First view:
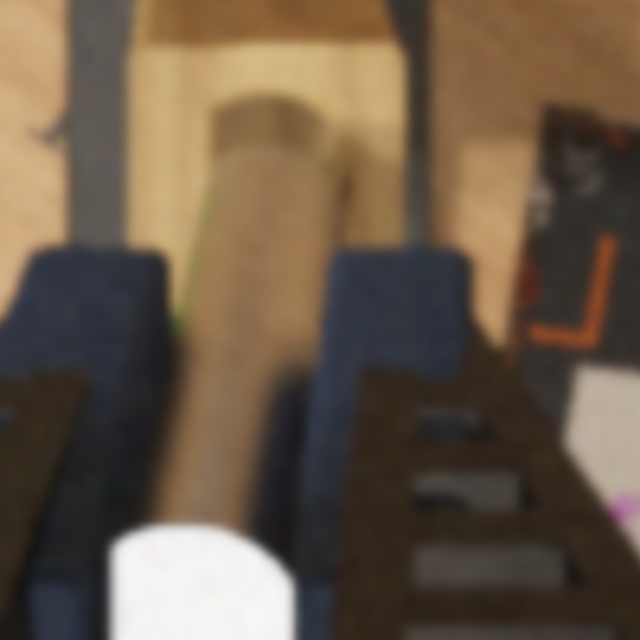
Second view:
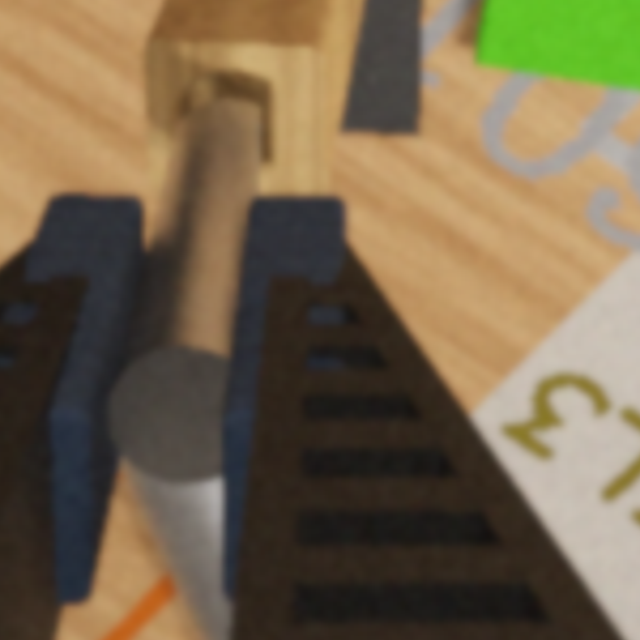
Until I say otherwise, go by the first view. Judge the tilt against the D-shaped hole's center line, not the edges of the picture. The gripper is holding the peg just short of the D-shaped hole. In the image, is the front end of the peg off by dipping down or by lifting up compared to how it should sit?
up
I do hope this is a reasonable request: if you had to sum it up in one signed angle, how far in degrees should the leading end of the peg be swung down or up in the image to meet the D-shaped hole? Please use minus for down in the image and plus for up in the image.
-9.2°
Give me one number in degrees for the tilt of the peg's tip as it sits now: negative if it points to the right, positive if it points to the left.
-5.7°
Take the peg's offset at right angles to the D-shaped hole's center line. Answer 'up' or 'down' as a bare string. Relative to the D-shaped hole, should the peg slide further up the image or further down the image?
up
